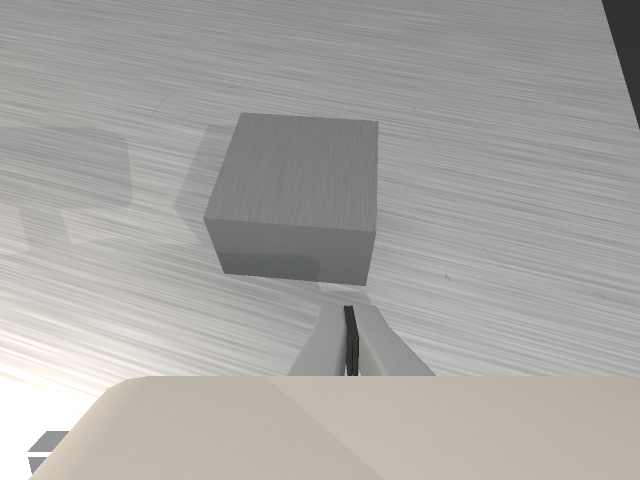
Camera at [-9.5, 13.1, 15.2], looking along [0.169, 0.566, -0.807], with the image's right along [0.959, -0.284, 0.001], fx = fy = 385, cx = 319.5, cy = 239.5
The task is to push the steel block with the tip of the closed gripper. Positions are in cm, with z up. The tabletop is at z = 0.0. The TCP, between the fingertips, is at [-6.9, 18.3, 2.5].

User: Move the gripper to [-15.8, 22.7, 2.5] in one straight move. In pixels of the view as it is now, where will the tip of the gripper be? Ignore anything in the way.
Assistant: [87, 281]

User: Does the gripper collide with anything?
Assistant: No.

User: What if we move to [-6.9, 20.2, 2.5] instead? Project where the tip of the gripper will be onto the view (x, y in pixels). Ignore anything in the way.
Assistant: [331, 276]

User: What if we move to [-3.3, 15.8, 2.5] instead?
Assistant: [475, 361]

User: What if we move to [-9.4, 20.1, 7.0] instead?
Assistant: [247, 218]

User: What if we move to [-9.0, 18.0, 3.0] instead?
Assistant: [291, 341]

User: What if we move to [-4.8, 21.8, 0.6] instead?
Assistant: [364, 257]
